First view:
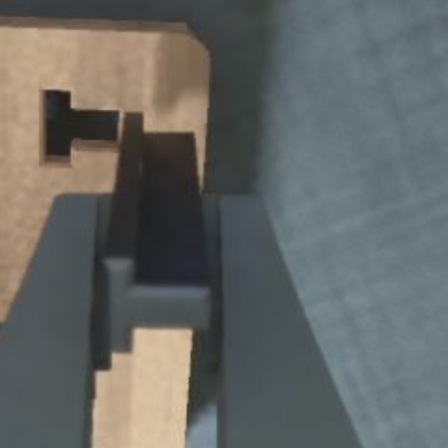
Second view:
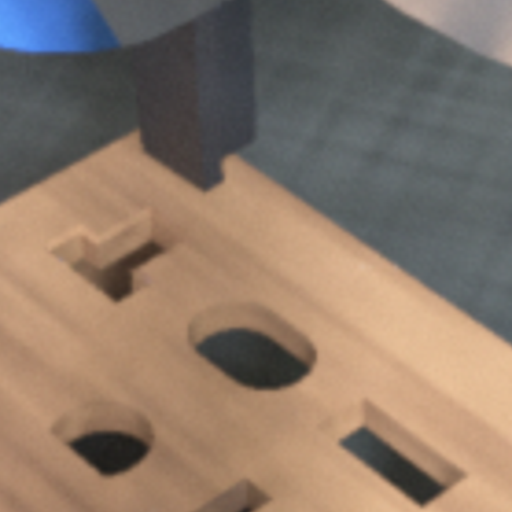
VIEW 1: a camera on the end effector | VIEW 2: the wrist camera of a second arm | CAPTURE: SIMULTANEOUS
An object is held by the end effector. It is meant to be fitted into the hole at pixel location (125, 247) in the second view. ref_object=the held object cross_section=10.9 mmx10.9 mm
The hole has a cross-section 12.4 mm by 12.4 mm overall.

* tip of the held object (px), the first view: [159, 145]
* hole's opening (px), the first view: [80, 129]
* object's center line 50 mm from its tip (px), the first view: [156, 288]
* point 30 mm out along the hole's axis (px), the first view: [62, 194]
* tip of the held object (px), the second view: [208, 156]
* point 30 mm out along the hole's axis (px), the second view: [103, 31]
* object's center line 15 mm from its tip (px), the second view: [201, 50]
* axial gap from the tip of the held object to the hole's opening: 6 mm
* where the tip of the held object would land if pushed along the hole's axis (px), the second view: [210, 198]
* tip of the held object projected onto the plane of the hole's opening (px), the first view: [159, 132]

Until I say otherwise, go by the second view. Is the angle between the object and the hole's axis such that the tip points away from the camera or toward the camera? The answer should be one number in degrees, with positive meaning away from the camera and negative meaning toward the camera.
0

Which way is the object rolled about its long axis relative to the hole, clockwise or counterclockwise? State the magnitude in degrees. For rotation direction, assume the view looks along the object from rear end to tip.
counterclockwise, 2 degrees

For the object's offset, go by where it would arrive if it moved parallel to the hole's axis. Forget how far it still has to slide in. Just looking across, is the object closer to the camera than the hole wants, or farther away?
farther away

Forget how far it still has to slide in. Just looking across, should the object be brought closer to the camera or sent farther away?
closer

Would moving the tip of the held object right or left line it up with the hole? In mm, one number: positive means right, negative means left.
-10

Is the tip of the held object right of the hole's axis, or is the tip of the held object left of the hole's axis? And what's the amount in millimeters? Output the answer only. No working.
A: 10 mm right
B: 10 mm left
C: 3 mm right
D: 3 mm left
A
